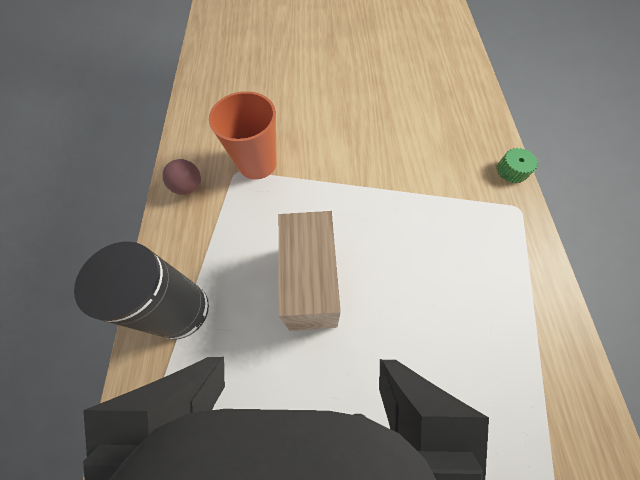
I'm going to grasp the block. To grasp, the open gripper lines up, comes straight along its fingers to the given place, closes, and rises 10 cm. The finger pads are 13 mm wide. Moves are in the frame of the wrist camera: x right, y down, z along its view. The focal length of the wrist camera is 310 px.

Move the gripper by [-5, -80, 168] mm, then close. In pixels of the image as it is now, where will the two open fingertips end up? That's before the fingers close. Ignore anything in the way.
[274, 212] and [340, 212]

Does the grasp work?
No.
